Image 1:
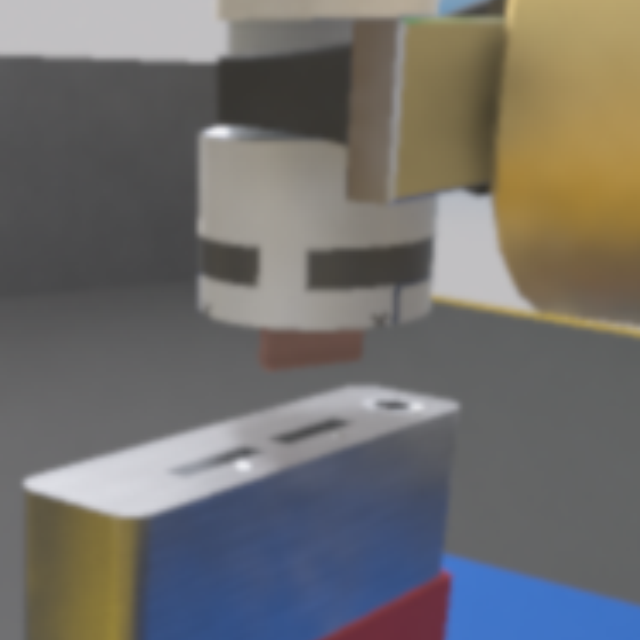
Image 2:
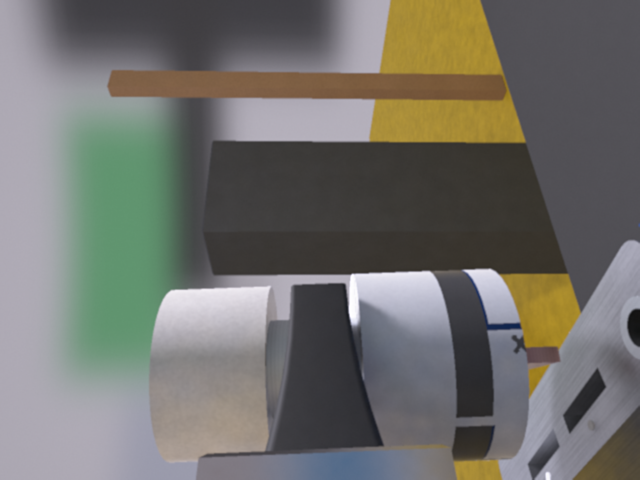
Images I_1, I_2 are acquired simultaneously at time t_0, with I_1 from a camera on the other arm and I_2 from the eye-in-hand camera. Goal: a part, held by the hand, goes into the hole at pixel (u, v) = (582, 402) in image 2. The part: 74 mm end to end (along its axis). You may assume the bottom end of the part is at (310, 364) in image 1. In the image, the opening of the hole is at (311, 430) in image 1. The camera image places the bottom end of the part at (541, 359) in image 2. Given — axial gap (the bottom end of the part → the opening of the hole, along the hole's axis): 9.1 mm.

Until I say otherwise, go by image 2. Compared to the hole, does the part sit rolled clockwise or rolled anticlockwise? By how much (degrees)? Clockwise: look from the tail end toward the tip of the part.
27 deg clockwise
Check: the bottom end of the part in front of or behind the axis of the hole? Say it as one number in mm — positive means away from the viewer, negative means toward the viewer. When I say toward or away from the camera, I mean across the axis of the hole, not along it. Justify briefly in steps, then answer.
Image 2: tip at (541, 359), hole at (582, 402)
Image 1: tip at (310, 364), hole at (311, 430)
Let g be the gap along the axis, d the offset away from image 2's camera, and s the offset downward in image 2
s ≈ -8.6 mm
In image 2 it looks 6.4 mm out along the axis: 0.89 g + 0.46 d + 0.02 s = 6.4
In image 1 it looks -0.9 mm across the axis (right is positive): -0.89 d + 0.46 s = -0.9
Solving: g = 9.2 mm, d = -3.4 mm
Answer: -3.4
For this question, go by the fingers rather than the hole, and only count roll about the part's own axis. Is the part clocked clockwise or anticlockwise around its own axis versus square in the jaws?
clockwise
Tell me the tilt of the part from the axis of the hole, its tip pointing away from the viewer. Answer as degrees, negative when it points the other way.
-3
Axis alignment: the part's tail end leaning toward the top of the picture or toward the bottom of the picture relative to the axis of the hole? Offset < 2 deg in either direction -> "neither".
neither
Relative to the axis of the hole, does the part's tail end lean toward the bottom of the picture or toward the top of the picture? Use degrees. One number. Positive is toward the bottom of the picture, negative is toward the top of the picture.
1
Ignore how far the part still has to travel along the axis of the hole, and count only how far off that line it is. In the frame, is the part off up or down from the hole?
up
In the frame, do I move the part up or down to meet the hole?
down
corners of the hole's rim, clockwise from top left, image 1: (266, 439), (333, 418), (354, 422), (288, 444)
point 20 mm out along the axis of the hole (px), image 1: (320, 308)
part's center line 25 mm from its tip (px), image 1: (317, 212)
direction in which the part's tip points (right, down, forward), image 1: [0.02, 0.93, 0.36]
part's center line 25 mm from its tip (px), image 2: (417, 363)
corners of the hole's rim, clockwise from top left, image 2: (597, 367), (606, 387), (569, 434), (562, 415)
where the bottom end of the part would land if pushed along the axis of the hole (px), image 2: (585, 358)
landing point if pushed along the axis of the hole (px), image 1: (307, 416)
